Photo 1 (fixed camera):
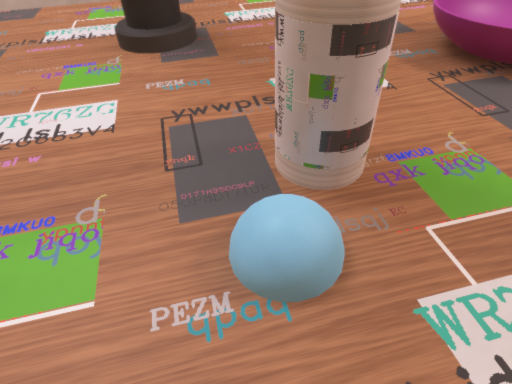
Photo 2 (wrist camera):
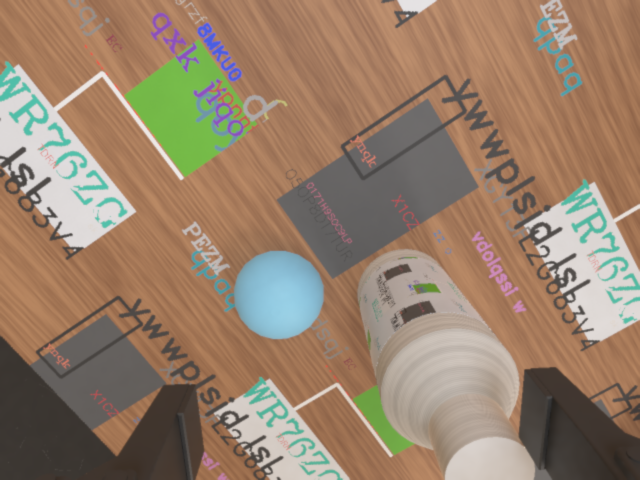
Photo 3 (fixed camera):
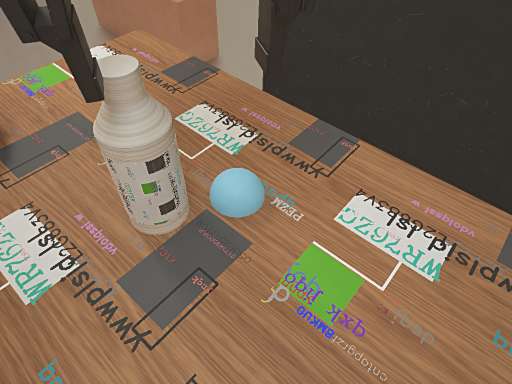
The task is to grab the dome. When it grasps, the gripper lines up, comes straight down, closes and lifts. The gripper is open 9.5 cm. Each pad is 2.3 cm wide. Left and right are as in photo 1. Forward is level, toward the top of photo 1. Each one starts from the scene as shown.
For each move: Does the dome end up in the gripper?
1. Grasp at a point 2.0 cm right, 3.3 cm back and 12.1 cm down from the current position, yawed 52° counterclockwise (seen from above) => No
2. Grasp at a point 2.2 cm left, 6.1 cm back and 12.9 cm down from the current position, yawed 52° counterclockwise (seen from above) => No
